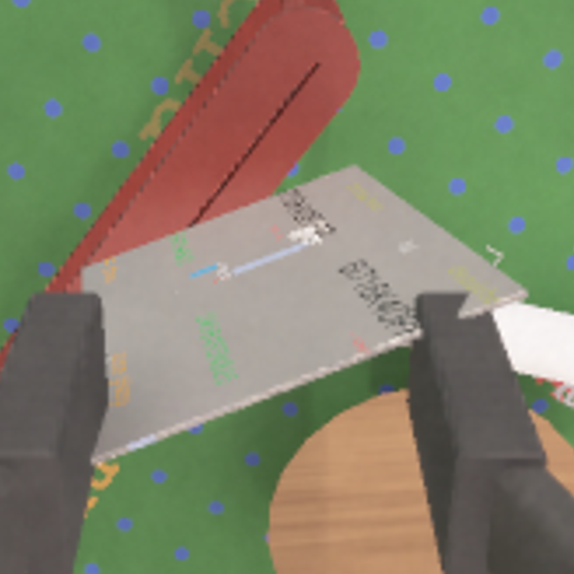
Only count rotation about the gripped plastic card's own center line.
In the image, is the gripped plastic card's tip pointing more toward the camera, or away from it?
Away
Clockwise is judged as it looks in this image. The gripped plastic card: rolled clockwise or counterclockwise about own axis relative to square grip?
Counterclockwise
